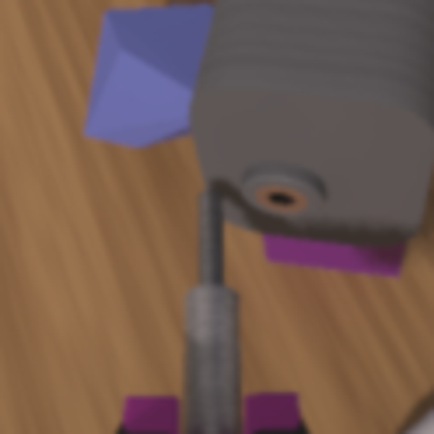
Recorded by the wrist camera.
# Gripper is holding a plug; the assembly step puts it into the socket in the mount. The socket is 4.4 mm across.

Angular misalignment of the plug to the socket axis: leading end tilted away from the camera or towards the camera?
Away

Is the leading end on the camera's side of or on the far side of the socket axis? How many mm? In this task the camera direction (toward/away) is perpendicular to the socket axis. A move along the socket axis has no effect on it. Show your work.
Leading end at (209,193), socket at (281,198)
Gap along the axis ≈ 0.5 mm
Pushed straight in, it lands at (210,190)
Its miss has a component of 6.4 px away from the camera
Scale that way ≈ 2.84 px/mm
Offset = 6.4 / 2.84 = 2.3 mm
So: Far side, 2.3 mm

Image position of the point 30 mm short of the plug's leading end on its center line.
(211,373)

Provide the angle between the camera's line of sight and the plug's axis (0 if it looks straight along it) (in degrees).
57°

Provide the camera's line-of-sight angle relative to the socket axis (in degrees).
64°

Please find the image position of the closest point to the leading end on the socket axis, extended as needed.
(280,201)

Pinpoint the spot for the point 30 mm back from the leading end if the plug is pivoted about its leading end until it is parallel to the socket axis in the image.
(162,376)
